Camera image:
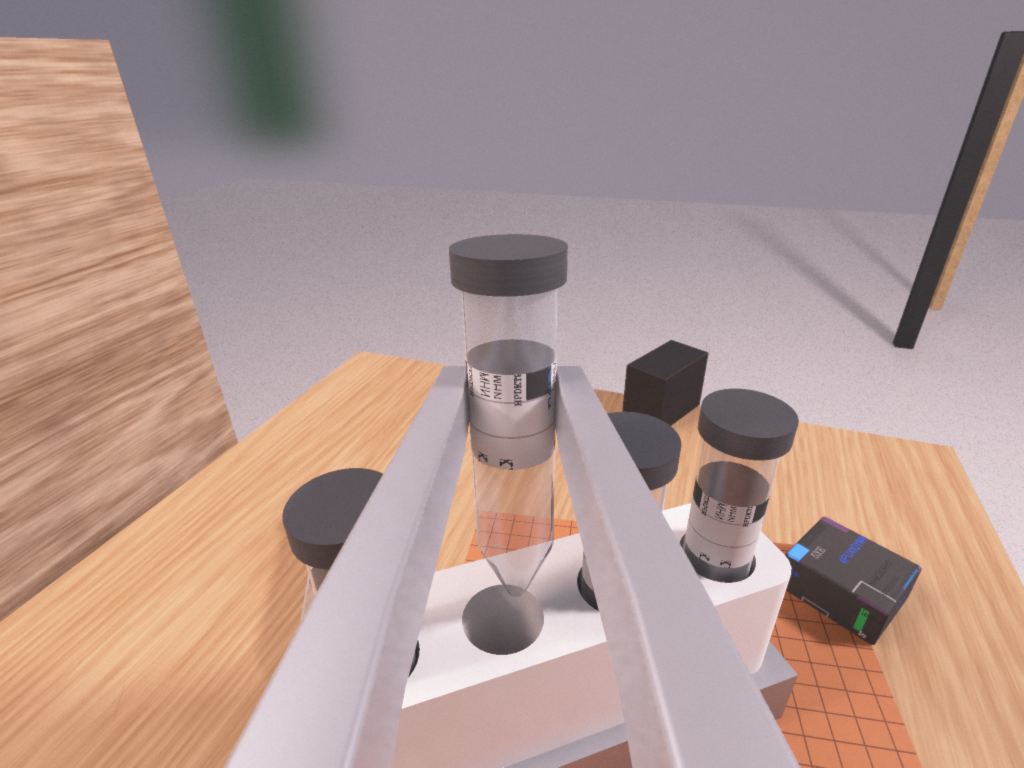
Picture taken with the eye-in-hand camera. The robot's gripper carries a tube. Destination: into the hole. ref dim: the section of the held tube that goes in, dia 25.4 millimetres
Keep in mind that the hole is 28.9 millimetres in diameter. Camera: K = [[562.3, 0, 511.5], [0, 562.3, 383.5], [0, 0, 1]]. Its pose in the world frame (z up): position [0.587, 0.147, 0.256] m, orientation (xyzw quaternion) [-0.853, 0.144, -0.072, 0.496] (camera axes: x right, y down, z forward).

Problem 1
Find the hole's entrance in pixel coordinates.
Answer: x=503, y=617
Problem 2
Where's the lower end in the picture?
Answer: x=516, y=590
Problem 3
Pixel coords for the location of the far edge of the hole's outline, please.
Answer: x=502, y=584
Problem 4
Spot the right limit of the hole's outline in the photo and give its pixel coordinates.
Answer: x=543, y=615
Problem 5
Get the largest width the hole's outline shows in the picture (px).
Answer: 82 px
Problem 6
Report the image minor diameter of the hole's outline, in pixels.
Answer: 70 px
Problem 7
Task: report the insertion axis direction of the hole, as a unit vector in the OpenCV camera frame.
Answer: [0.02, 0.87, 0.50]
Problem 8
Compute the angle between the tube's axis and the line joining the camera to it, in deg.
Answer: 44.0°
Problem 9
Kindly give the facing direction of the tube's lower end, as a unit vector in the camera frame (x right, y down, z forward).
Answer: [0.02, 0.90, 0.44]
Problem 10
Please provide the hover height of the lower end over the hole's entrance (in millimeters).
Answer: 9.1 mm
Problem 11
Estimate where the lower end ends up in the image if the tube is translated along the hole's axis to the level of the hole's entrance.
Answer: x=517, y=607
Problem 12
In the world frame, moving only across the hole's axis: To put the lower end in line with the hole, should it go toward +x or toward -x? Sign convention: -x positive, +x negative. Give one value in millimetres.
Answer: 6.0
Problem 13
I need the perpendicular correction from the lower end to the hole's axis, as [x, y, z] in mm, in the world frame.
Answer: [-6.0, -2.3, 0.0]
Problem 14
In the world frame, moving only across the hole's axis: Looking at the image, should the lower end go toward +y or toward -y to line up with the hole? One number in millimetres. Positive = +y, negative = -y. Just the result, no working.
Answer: -2.3
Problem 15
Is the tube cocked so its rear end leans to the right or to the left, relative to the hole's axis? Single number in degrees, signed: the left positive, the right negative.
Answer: 0.0
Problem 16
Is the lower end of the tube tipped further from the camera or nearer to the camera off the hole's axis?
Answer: nearer
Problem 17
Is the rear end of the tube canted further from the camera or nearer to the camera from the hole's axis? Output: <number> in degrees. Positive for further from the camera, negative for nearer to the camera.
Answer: 4.0
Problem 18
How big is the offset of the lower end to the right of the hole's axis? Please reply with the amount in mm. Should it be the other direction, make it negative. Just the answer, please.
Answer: 5.1
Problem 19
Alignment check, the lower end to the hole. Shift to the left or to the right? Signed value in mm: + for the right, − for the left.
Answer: -5.1
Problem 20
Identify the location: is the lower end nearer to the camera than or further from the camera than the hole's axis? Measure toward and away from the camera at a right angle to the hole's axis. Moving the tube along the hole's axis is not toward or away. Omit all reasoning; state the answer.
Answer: further
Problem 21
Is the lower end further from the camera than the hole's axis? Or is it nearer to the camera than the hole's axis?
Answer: further
